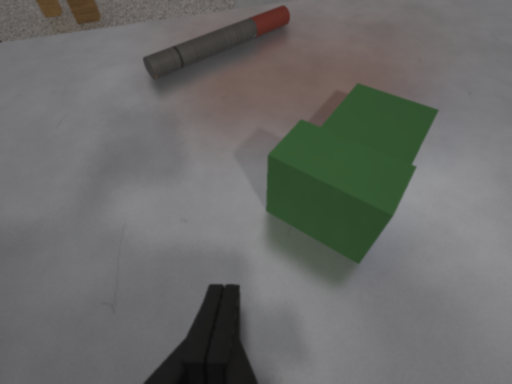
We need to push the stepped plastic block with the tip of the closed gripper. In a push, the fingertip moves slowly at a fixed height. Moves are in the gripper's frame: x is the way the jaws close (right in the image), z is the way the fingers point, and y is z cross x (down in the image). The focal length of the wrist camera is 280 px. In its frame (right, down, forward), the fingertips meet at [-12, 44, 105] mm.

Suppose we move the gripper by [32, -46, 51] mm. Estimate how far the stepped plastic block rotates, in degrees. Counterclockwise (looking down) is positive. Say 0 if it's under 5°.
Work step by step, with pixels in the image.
The push goes from [225, 310] to [296, 171].
In the image, it goes mostly up.
The center of mass is at [353, 161]. Projected to the push's height, it's at [350, 169].
The push's line passes left of the center of mass.
Pushing up, left of the center of mass, turns it clockwise.
Answer: -20

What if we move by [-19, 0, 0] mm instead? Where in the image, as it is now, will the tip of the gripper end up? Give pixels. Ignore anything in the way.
[174, 309]

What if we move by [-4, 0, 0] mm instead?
[213, 309]
